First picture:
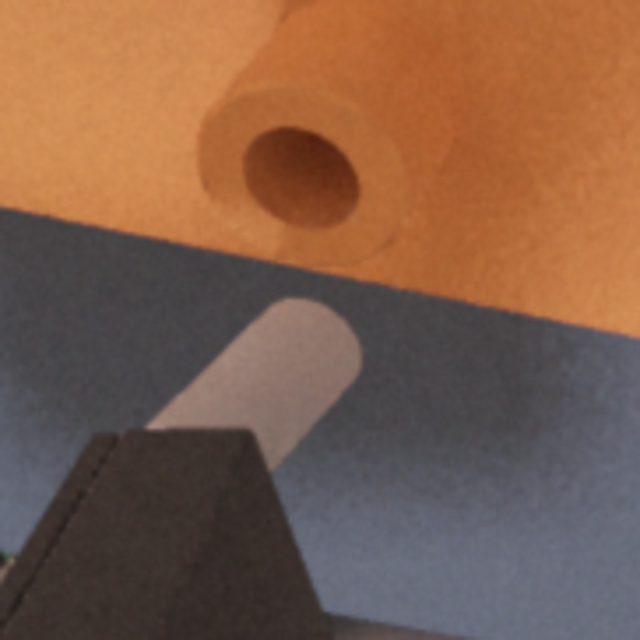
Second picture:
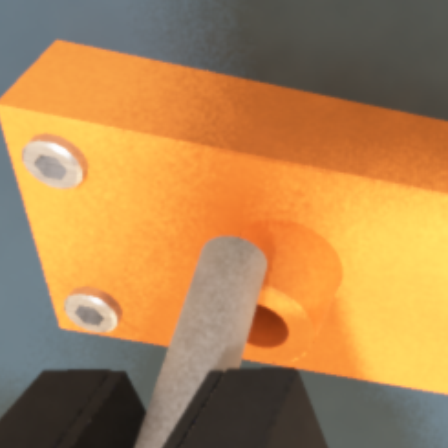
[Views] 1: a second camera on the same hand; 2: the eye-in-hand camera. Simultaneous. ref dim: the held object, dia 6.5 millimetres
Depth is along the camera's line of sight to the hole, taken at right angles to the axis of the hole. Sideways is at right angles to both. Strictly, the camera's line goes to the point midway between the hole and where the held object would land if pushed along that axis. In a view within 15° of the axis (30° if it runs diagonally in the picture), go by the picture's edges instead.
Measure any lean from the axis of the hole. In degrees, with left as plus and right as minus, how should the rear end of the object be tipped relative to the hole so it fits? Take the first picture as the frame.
-7°

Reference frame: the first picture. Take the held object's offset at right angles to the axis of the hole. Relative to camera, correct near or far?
Near

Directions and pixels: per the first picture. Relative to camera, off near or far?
Far

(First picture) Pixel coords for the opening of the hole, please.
(301, 179)

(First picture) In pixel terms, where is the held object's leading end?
(310, 345)

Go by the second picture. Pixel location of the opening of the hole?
(257, 325)

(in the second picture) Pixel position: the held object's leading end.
(234, 259)

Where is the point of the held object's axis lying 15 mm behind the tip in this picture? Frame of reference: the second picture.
(204, 358)

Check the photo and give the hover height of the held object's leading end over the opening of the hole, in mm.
1.5 mm

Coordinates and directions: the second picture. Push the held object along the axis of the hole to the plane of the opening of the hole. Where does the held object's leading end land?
(239, 251)

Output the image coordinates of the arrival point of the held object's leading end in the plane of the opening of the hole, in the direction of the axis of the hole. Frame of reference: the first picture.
(318, 332)

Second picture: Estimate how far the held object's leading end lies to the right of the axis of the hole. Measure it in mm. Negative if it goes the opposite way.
-5.2

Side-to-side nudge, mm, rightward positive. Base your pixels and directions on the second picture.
5.2 mm
